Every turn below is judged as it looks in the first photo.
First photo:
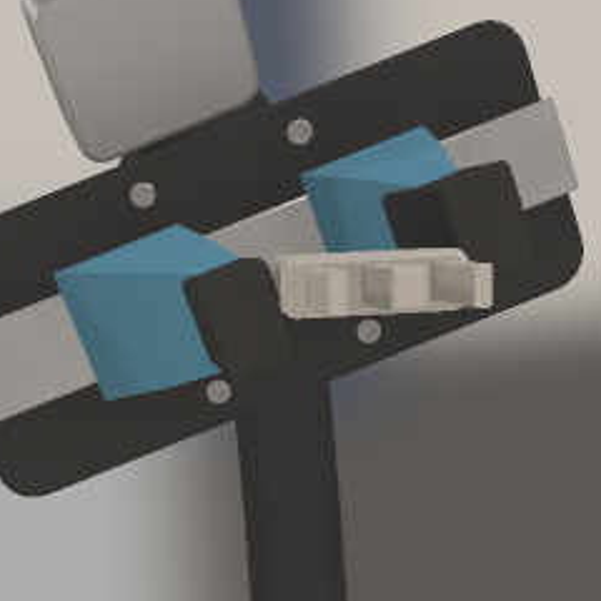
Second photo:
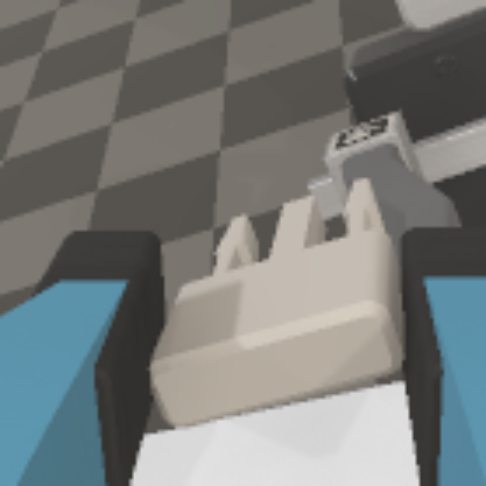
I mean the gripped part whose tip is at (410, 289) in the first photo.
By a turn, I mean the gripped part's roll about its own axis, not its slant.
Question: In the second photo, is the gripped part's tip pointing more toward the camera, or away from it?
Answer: Away
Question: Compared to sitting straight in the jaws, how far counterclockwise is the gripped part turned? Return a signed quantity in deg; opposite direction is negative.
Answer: -18
